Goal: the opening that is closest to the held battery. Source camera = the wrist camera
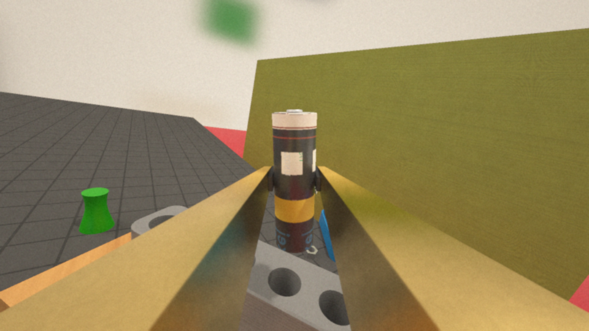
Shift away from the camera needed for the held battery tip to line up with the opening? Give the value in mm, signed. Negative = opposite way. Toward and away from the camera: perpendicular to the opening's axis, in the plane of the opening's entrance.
5.9
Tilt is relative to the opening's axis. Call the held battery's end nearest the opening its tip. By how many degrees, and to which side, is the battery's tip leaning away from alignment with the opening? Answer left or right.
12 degrees, right
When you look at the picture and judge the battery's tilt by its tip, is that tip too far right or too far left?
The tip is too far right.
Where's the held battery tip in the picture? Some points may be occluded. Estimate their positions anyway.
(294, 240)
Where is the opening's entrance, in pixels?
(284, 280)
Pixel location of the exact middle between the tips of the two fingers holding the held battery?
(294, 172)
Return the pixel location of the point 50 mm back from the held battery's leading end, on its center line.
(294, 154)
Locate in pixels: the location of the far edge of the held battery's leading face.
(297, 230)
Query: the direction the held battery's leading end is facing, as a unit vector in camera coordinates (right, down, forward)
[0.00, 0.96, 0.27]
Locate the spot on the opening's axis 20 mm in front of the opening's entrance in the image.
(291, 255)
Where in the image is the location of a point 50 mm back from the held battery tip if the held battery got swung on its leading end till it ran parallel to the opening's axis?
(316, 156)
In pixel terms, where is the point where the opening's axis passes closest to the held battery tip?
(296, 235)
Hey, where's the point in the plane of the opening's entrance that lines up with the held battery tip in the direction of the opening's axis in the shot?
(282, 288)
